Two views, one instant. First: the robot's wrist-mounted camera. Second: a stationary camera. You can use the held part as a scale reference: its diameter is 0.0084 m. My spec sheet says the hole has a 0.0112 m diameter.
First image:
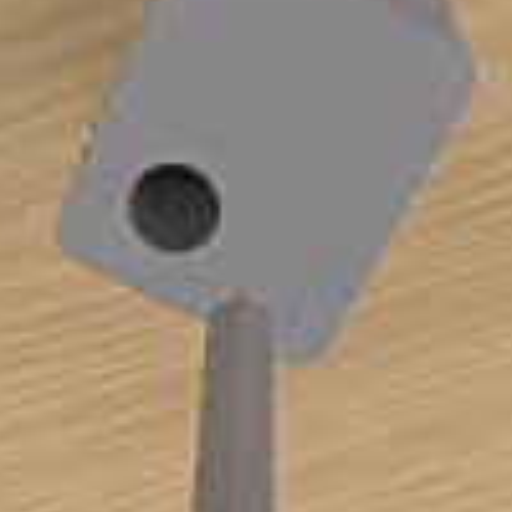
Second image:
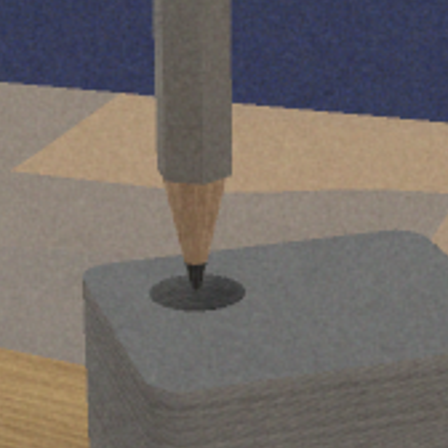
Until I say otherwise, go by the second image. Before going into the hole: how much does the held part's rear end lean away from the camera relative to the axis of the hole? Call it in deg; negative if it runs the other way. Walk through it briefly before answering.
If it were straight, the held part would be seen about 67° from end-on
It's seen about 66° from end-on
Its rear end leans 67 - 66 = 1° nearer to the camera, so its leading end points further from the camera
So: -1
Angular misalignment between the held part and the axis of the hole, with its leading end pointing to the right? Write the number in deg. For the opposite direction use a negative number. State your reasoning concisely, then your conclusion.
Leading end at (196, 288)
30 mm back along its center line: (192, 24)
If it were straight, that would be at (191, 23)
The difference has a component of 0.2 px to the right
At about 9.66 px/mm, that's 0.2 / 9.66 = 0.0 mm
Its rear end leans asin(0.0 / 30) = 0° that way
So: 0
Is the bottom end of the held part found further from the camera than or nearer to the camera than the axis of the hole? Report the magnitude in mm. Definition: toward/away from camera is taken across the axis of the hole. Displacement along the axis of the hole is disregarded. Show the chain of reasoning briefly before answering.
The second image: leading end at (196, 288), hole at (197, 292)
The first image: leading end at (242, 285), hole at (174, 208)
Let g be the gap along the axis, d the offset away from the second image's camera, and s the offset to the right in the second image
s ≈ -0.1 mm
In the second image it looks 0.4 mm out along the axis: 0.92 g + 0.38 d = 0.4
In the first image it looks 9.8 mm across the axis (right is positive): -0.87 d + 0.5 s = 9.8
Solving: g = 5.1 mm, d = -11.3 mm
So: 11.3 mm nearer
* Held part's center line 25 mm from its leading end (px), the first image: (239, 369)
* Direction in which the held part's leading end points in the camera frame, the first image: [-0.02, -0.52, 0.85]
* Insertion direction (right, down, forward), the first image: [-0.01, -0.51, 0.86]
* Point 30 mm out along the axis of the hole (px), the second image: (193, 43)
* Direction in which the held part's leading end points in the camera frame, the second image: [0.00, 0.94, 0.34]
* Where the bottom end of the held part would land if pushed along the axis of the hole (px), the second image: (196, 331)
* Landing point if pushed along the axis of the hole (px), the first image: (243, 270)
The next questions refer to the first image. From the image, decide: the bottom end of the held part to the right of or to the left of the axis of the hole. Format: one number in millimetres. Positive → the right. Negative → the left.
9.3
